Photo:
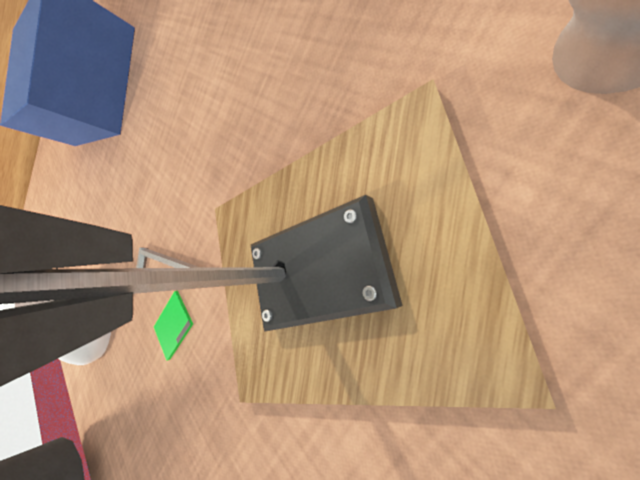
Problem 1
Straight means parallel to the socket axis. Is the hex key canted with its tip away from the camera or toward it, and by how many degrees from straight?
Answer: Tip away from the camera, 4.3°
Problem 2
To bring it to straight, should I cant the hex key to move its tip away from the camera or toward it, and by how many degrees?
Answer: Tip toward the camera, 4.3°
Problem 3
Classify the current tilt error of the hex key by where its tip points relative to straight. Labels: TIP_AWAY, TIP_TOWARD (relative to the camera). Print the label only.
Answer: TIP_AWAY
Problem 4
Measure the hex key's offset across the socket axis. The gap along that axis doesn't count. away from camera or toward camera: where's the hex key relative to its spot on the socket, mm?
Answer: toward camera, 1 mm
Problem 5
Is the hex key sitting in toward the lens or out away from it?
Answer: in
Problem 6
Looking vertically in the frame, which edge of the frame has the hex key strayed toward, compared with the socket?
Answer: The bottom edge
